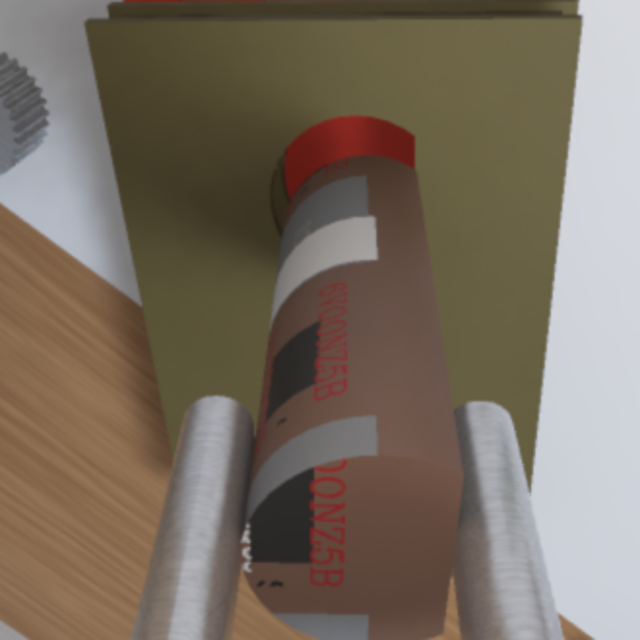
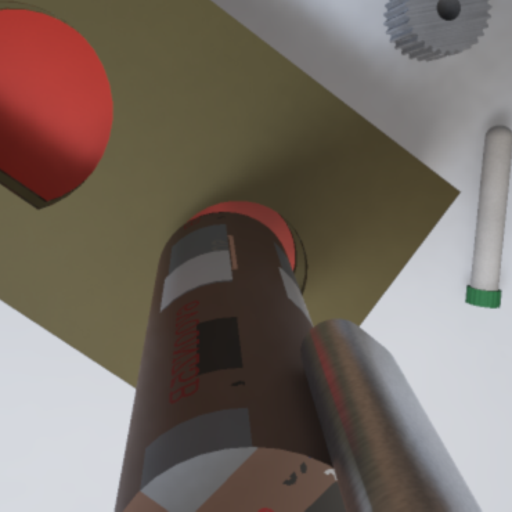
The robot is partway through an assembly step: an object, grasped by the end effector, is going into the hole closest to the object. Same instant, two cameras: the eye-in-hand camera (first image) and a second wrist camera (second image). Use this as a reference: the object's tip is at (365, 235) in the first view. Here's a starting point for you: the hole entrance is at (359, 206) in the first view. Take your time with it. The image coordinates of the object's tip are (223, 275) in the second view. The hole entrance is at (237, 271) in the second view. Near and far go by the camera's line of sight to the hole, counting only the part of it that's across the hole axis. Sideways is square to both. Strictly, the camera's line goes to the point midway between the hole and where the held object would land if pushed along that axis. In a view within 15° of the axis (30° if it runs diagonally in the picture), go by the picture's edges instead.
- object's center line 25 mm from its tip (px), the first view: (367, 285)
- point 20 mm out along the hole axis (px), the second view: (246, 290)
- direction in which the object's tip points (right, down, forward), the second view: [0.00, -0.24, 0.97]
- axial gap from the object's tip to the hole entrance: 6.6 mm
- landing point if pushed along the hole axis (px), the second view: (221, 269)
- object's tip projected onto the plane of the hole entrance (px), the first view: (368, 223)
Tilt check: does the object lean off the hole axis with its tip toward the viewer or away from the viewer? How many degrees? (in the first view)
3° away
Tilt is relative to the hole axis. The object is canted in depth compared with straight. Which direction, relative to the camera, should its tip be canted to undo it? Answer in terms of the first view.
Toward the camera
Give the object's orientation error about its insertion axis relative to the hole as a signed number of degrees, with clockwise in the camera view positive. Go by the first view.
4°
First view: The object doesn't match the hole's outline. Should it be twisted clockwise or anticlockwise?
anticlockwise
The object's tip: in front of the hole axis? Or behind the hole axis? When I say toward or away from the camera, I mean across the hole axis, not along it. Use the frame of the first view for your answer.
behind
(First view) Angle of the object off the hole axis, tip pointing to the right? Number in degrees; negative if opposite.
-8
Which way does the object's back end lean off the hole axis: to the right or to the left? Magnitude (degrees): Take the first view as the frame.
8° right
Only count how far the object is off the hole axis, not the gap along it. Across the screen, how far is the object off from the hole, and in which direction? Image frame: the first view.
3.4 mm to the right
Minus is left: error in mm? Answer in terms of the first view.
3.4 mm
